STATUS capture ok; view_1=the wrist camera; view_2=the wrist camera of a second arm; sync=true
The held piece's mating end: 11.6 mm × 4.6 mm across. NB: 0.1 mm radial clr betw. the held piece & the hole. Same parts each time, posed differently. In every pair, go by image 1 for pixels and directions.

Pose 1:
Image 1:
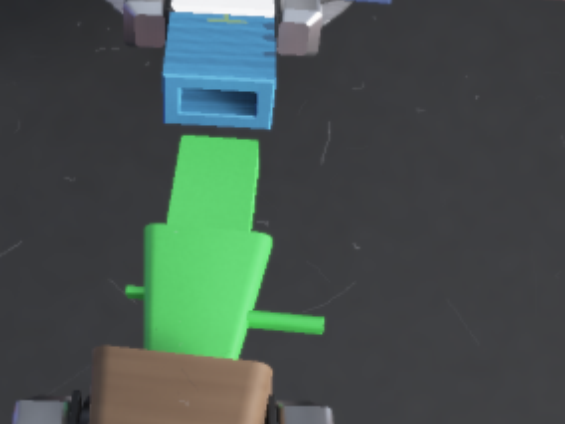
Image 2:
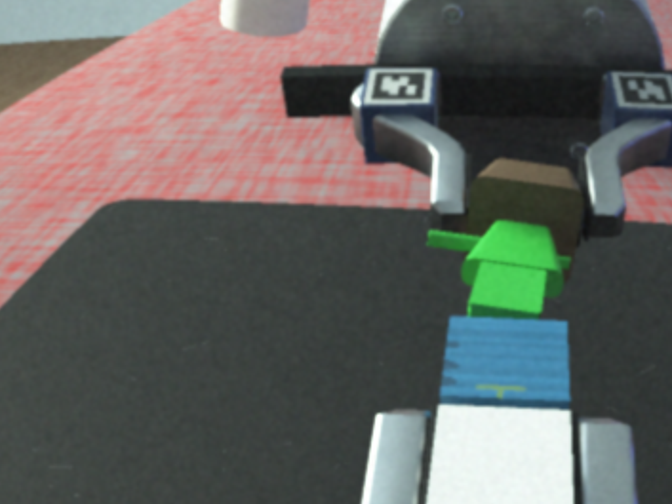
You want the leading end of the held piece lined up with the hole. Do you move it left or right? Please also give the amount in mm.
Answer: Left, 1 mm
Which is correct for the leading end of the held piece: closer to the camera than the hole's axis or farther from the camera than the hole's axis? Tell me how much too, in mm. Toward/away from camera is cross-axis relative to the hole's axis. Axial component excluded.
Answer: Farther, 2 mm
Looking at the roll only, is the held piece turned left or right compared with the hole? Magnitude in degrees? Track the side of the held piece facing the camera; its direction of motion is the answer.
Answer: Left, 4 degrees
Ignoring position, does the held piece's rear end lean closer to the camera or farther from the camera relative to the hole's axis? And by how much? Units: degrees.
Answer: Farther, 11 degrees

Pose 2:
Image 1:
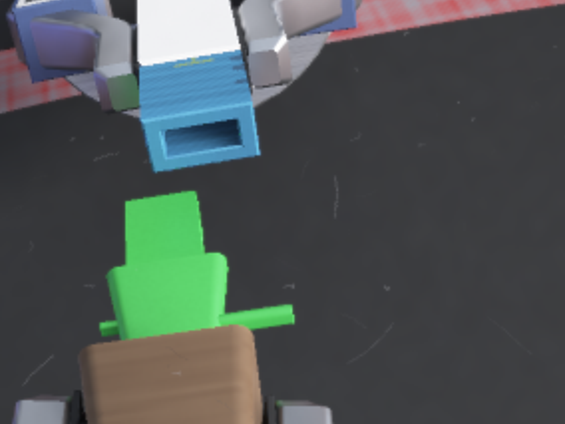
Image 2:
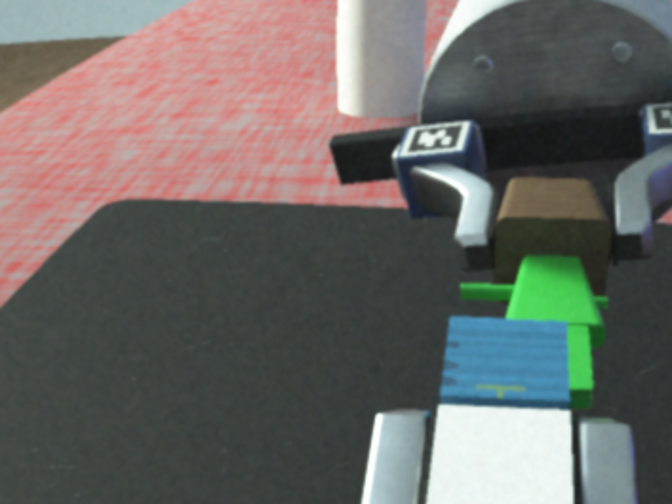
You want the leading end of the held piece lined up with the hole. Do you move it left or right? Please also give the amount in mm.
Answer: Right, 7 mm
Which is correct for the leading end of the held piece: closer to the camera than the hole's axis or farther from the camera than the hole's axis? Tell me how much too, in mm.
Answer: Farther, 12 mm
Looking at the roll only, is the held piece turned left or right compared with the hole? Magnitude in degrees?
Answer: Right, 1 degree
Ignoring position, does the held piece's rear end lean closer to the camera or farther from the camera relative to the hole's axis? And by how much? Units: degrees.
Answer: Farther, 1 degree

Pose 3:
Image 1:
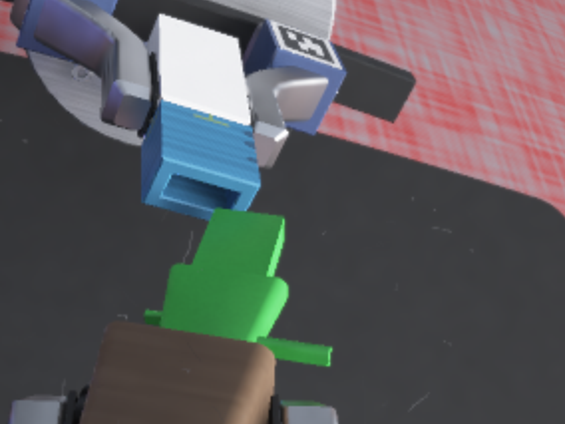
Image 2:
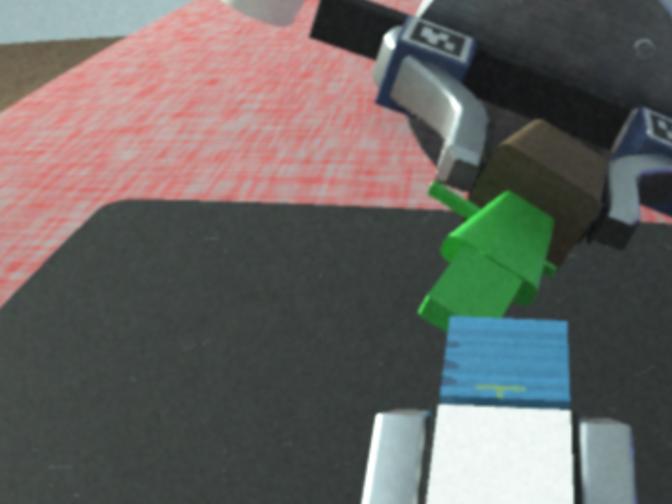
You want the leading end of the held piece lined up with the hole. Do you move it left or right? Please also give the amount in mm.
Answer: Left, 8 mm
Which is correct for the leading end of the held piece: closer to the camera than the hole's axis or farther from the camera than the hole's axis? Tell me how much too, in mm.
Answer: Farther, 4 mm
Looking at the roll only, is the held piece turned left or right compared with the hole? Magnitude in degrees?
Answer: Left, 24 degrees
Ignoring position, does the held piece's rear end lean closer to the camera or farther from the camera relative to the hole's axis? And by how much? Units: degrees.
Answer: Closer, 6 degrees

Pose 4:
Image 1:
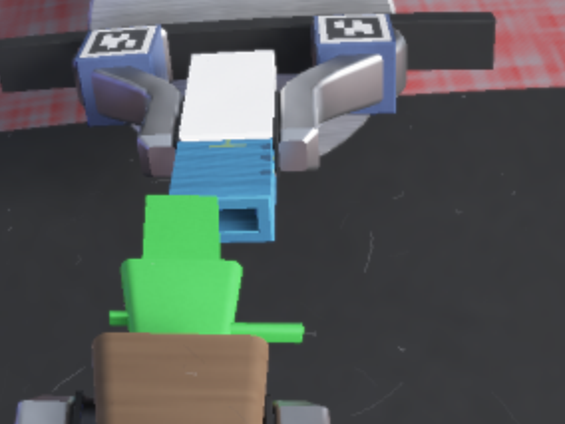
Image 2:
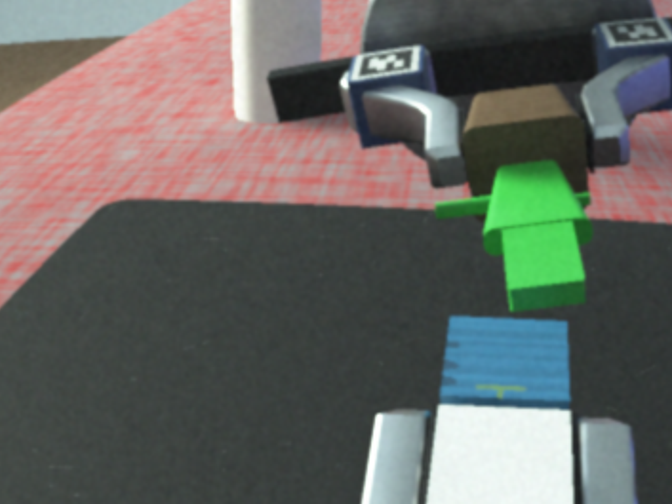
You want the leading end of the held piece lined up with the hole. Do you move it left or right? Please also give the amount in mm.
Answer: Right, 7 mm
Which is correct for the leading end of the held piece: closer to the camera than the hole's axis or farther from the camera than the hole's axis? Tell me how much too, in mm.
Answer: Closer, 5 mm
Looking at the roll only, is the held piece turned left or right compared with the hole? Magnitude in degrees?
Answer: Right, 8 degrees
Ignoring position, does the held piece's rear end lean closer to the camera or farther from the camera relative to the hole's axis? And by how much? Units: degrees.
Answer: Closer, 1 degree

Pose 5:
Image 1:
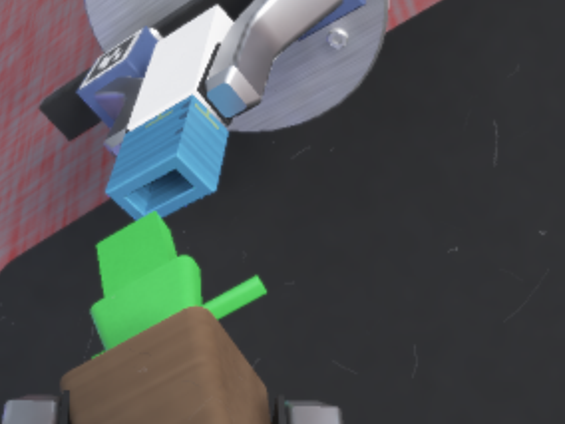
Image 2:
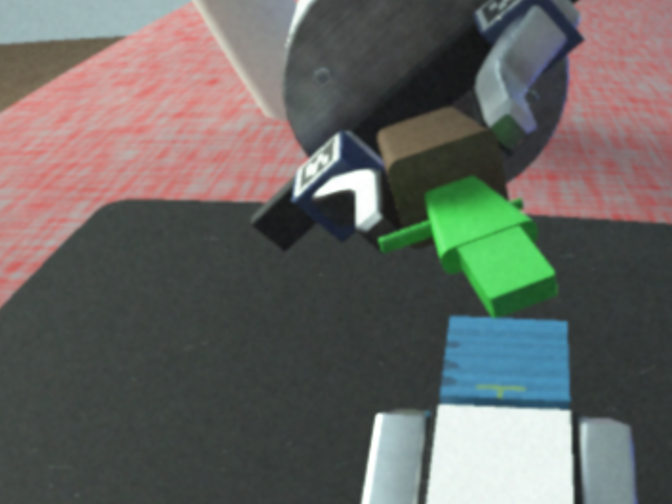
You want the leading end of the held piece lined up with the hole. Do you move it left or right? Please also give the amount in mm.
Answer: Right, 2 mm
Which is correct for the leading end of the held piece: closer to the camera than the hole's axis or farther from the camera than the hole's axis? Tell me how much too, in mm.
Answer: Farther, 1 mm
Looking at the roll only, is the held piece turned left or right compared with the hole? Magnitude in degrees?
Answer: Right, 11 degrees
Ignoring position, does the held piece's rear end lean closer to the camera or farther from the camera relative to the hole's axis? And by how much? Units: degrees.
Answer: Closer, 17 degrees
